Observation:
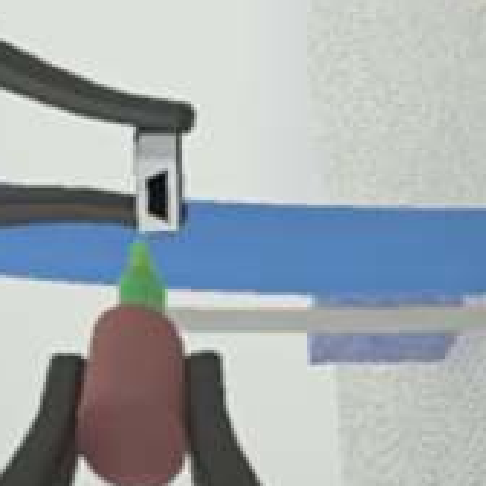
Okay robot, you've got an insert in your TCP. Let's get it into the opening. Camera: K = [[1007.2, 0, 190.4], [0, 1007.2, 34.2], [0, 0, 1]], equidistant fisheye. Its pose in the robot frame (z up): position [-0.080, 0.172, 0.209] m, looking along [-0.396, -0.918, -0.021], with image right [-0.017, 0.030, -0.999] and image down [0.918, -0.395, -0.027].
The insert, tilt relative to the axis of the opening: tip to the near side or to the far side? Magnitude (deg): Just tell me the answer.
0°
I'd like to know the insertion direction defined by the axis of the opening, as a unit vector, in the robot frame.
[-0.58, -0.81, 0.00]
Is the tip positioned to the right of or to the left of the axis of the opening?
left
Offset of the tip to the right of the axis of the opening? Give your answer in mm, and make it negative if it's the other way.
-2.1
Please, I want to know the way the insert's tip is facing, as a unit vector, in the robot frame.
[-0.58, -0.81, 0.00]
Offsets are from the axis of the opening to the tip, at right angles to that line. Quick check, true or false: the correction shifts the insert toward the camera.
True
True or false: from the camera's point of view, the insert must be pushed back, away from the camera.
False
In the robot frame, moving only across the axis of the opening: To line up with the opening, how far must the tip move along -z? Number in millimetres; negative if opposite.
2.2
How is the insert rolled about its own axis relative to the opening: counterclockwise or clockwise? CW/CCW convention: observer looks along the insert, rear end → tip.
counterclockwise
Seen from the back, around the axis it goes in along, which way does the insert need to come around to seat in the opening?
Clockwise
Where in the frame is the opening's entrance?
(157,196)
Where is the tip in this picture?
(144,255)
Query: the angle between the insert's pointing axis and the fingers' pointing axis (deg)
0
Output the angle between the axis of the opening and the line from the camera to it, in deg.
21
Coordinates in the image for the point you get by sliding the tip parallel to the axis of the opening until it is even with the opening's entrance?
(148,205)
